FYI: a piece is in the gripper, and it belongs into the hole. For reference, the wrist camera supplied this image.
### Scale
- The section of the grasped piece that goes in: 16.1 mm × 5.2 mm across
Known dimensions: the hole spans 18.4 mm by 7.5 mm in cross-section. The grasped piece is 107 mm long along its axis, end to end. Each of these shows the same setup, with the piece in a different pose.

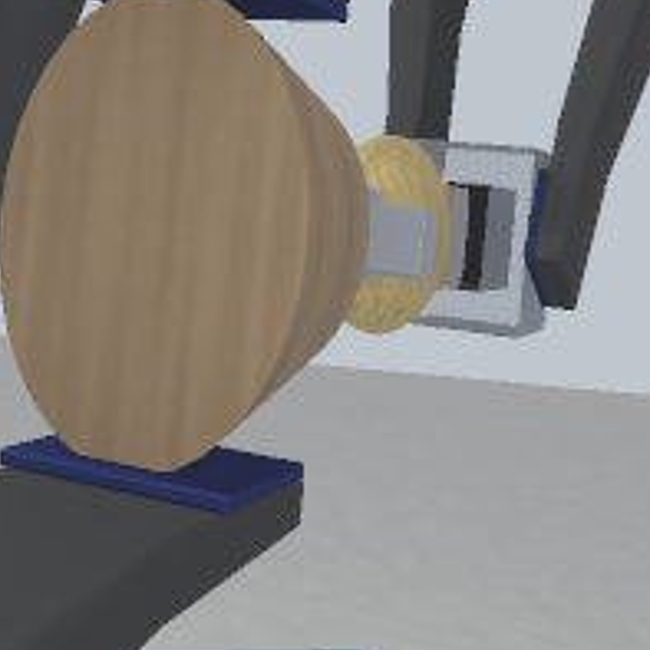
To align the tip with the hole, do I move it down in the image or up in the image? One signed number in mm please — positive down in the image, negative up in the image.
-0.1

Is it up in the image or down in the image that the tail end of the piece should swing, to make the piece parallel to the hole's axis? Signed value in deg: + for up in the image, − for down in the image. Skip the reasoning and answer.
0

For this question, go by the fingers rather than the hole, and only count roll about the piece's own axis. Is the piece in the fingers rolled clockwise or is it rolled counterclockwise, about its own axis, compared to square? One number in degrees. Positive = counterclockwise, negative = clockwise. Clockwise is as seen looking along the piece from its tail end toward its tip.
0
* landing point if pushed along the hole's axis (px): [462, 236]
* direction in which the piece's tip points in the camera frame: [0.41, 0.06, 0.91]

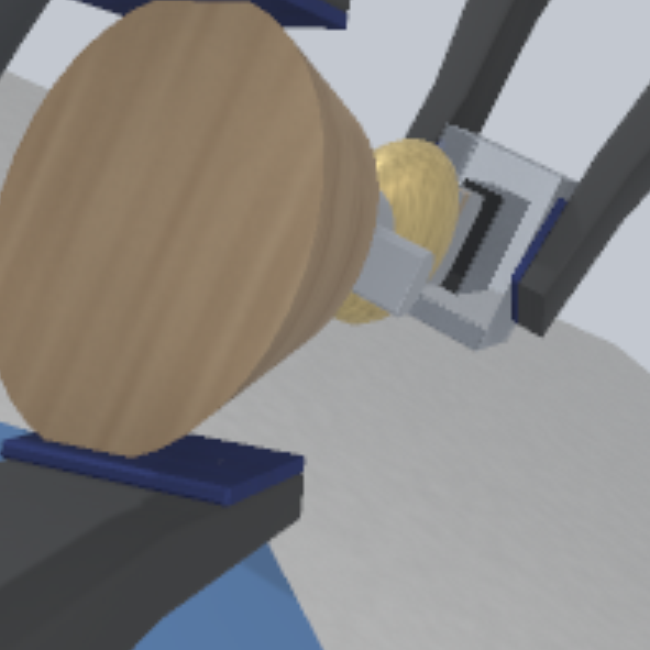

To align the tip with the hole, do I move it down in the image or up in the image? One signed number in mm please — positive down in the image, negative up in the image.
0.5

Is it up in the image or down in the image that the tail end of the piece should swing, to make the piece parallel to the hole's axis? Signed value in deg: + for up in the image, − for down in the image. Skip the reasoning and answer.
0

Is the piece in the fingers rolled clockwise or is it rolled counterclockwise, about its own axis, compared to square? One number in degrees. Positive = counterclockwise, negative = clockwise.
-21
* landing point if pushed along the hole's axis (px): [458, 233]
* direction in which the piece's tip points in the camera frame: [0.41, 0.05, 0.91]

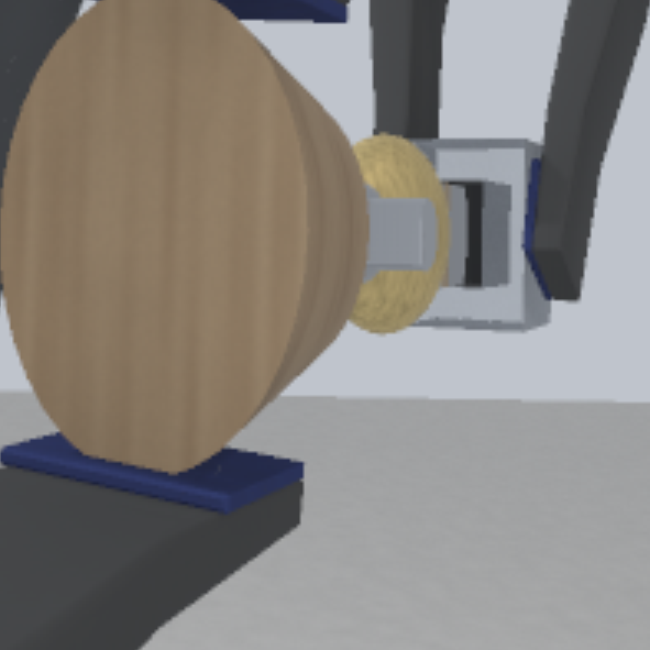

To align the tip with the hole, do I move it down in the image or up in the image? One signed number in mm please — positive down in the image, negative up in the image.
-0.4

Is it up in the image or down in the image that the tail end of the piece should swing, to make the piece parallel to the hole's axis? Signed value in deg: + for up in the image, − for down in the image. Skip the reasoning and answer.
0

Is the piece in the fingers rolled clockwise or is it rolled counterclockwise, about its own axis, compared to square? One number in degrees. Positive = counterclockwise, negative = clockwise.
5
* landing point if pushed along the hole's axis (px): [459, 235]
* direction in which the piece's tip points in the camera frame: [0.41, 0.06, 0.91]

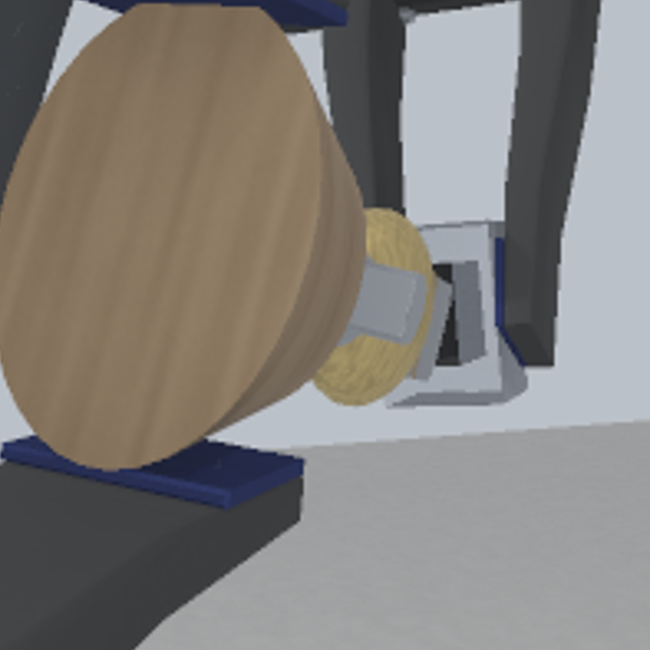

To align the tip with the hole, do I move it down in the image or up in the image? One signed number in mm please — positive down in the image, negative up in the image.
-2.3

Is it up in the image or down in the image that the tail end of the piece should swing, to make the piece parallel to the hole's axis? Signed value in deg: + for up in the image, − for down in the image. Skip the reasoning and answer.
-9

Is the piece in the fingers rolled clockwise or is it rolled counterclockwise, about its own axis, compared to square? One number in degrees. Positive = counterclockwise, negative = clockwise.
-7
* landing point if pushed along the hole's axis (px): [450, 328]
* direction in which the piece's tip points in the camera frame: [0.37, 0.21, 0.90]
